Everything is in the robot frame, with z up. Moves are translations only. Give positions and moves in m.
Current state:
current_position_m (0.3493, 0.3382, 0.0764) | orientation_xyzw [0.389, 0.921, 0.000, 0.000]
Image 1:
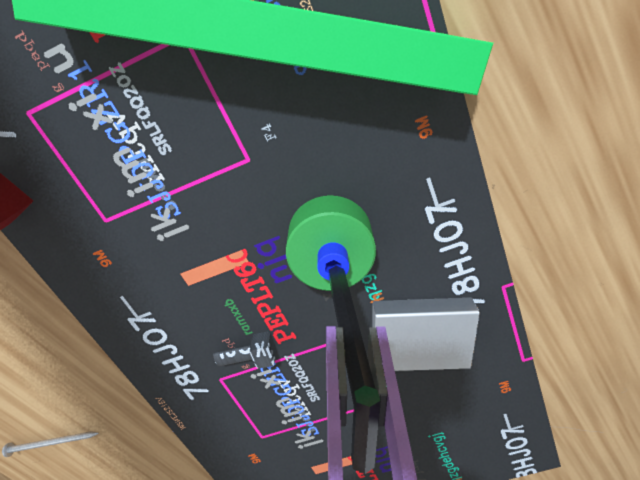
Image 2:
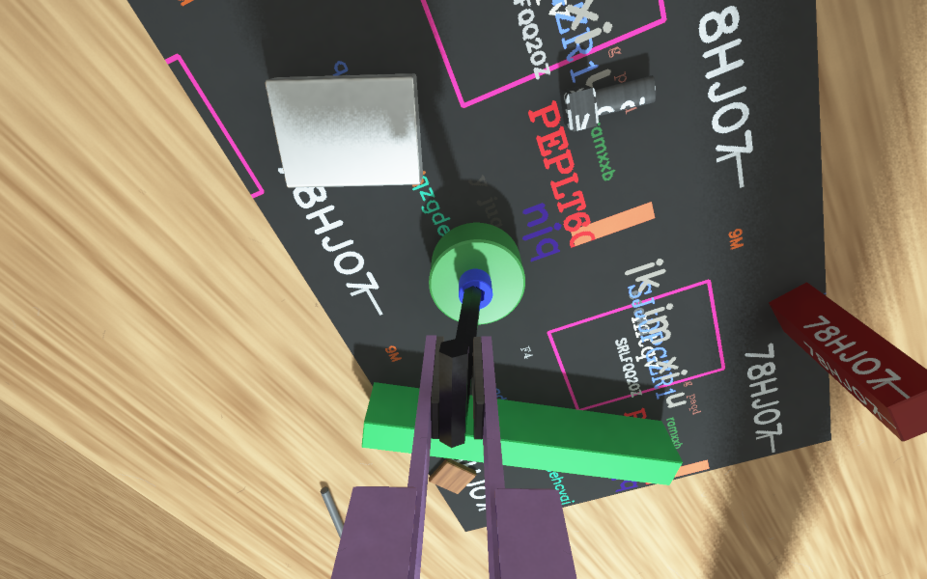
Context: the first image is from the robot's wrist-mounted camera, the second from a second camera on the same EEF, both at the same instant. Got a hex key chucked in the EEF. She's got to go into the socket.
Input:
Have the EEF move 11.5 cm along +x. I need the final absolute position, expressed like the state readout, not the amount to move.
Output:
(0.4643, 0.3382, 0.0764)

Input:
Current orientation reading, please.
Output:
[0.389, 0.921, 0.000, 0.000]
